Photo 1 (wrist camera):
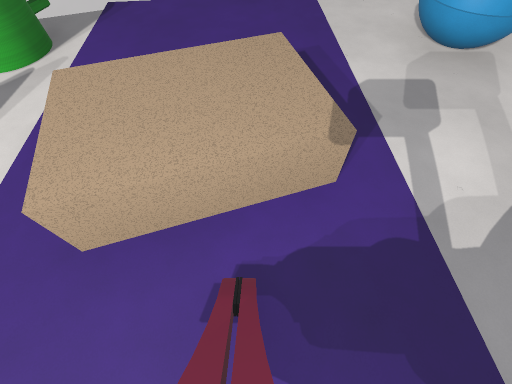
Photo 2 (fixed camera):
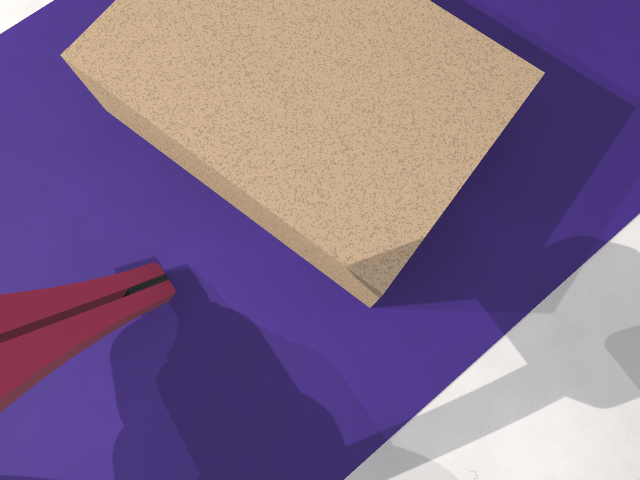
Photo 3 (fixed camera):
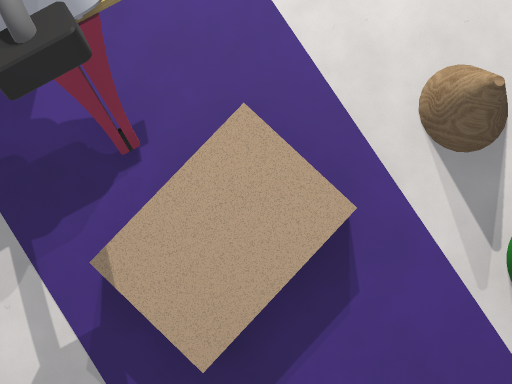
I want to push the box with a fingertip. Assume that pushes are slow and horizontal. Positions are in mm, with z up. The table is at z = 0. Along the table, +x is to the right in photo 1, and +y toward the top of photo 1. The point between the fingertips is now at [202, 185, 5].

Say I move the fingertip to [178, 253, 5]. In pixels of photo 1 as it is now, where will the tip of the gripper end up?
[206, 174]

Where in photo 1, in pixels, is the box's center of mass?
[195, 126]

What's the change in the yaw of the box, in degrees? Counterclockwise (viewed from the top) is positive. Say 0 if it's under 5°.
0

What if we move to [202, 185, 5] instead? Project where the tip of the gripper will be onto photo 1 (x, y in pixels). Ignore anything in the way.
[239, 282]

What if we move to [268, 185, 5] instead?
[370, 282]
